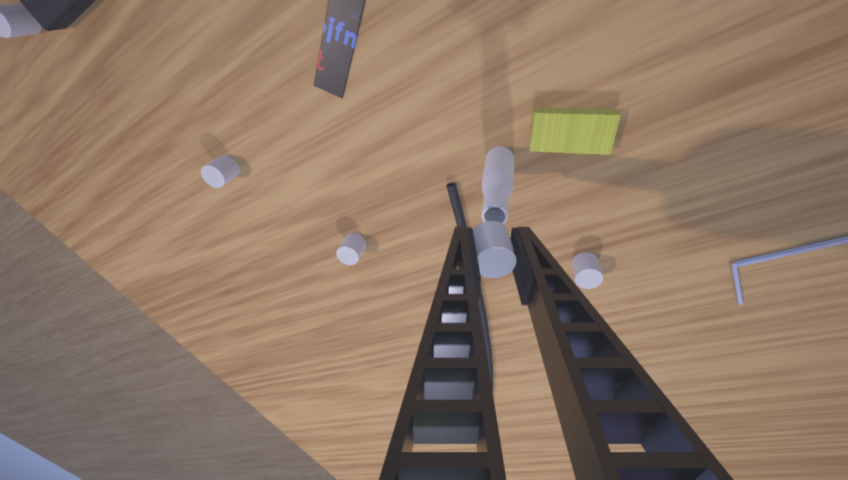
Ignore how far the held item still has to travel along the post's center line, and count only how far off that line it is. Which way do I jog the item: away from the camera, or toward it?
toward
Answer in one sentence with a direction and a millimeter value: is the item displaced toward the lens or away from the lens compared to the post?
It is displaced 1 mm away from the lens.
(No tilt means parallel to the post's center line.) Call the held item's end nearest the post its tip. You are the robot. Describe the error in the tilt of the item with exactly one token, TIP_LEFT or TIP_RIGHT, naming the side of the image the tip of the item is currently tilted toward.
TIP_LEFT
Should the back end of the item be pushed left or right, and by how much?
Left, 11°
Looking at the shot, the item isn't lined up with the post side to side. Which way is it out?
Left
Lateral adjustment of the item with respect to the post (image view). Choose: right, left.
Right
